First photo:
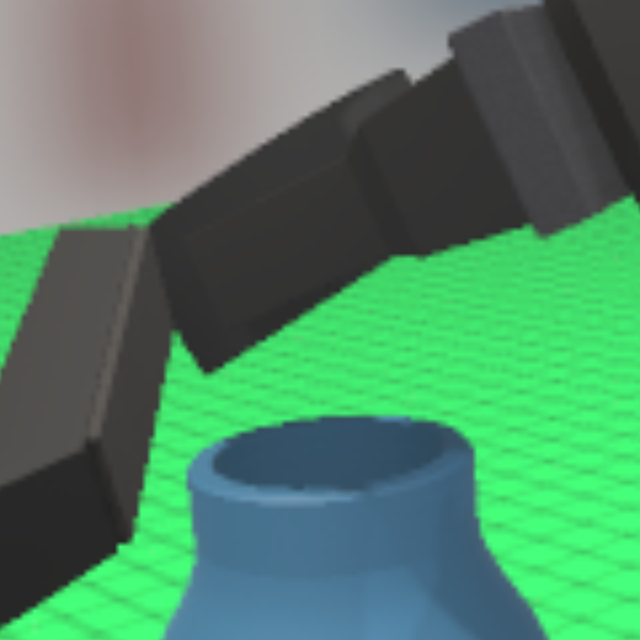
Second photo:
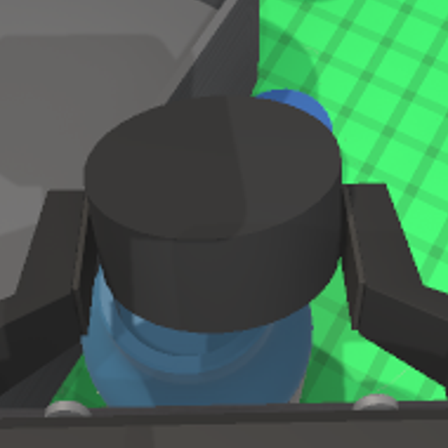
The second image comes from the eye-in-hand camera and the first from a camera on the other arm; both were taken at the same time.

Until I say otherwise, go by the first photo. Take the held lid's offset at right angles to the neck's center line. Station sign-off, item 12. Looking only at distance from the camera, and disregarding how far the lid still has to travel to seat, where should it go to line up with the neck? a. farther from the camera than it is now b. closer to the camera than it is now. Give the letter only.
b

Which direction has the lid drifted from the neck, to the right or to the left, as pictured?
It has drifted to the right.

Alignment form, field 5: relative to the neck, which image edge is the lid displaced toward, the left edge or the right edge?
Right edge

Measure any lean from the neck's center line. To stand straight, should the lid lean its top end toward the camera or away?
toward

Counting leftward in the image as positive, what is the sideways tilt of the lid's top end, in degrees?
28°

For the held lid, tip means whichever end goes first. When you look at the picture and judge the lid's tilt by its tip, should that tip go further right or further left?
The tip should go further left.
